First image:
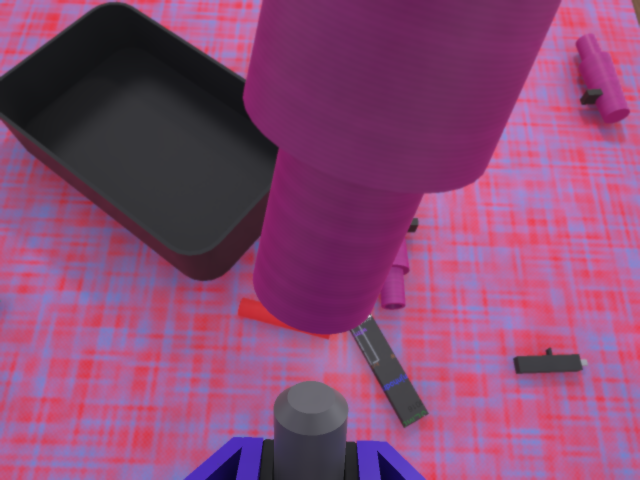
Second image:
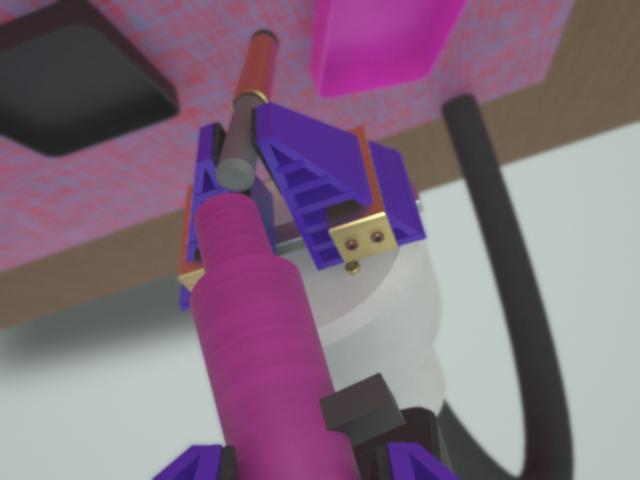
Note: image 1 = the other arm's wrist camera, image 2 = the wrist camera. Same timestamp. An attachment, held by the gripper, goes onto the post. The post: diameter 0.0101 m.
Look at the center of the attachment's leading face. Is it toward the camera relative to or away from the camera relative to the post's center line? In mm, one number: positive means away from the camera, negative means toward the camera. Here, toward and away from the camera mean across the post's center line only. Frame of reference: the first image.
0
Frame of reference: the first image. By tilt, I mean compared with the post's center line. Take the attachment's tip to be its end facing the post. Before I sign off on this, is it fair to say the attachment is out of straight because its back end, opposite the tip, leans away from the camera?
No
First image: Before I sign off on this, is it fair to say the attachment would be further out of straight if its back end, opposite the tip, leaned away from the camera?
No
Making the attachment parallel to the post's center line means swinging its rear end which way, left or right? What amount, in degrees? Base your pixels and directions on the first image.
11° left
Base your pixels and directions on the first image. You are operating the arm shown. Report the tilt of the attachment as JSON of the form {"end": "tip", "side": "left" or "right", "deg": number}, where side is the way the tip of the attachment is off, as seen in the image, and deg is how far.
{"end": "tip", "side": "left", "deg": 11}
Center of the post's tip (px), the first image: (311, 396)
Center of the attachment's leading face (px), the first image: (314, 286)
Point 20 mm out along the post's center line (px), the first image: (315, 262)
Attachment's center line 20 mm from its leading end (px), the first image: (360, 142)
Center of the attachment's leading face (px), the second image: (226, 216)
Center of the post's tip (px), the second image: (234, 178)
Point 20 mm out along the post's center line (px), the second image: (224, 223)
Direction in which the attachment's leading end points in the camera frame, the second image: [-0.30, -0.71, 0.64]
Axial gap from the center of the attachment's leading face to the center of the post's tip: 17 mm
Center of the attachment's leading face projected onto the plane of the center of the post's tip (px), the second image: (234, 179)
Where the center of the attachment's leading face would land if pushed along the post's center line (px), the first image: (310, 397)
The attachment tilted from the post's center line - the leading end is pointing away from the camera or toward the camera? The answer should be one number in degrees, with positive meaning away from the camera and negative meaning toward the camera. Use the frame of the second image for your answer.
-6
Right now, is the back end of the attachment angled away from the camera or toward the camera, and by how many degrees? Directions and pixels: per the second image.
Away from the camera, 6 degrees
